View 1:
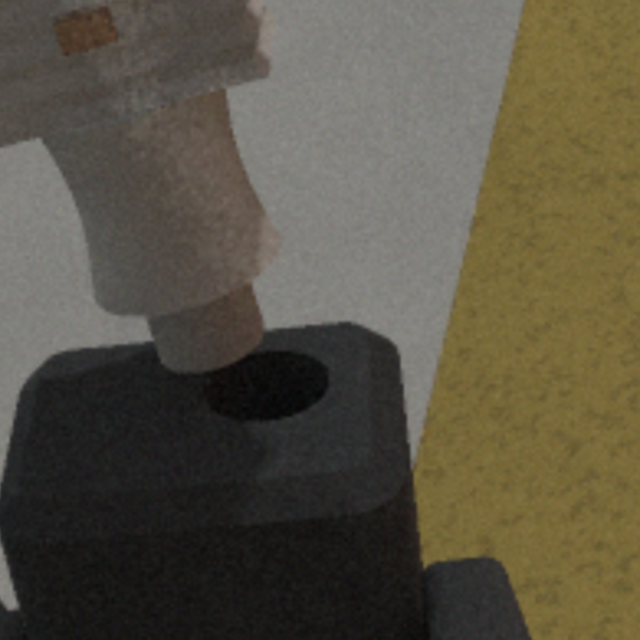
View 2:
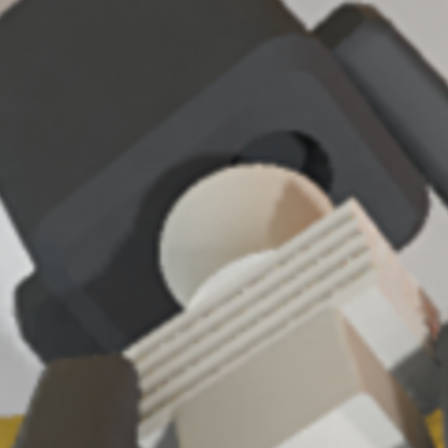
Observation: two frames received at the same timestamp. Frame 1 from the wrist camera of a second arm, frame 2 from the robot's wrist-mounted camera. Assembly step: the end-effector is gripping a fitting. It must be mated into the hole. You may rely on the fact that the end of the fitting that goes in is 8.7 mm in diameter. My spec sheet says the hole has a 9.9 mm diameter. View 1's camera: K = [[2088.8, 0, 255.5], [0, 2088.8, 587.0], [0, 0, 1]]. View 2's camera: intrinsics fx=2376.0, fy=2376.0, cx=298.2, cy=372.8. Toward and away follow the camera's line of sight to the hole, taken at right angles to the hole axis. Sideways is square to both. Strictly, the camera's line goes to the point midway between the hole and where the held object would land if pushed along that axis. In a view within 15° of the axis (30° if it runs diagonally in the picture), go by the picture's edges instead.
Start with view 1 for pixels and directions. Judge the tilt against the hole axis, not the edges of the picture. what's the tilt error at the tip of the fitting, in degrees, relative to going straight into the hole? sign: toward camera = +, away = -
+6°
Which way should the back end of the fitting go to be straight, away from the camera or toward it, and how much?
Toward the camera, 6 degrees.
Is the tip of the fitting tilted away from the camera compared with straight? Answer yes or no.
no
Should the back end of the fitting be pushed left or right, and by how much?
Right, 8°
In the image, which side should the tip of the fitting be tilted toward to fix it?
Left
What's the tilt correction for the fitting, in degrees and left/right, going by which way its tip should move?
8° left
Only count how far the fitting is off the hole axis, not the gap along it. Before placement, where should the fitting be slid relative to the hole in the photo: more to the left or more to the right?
It should be slid more to the right.
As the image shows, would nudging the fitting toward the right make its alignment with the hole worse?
No
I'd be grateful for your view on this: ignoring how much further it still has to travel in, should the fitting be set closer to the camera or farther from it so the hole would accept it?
closer
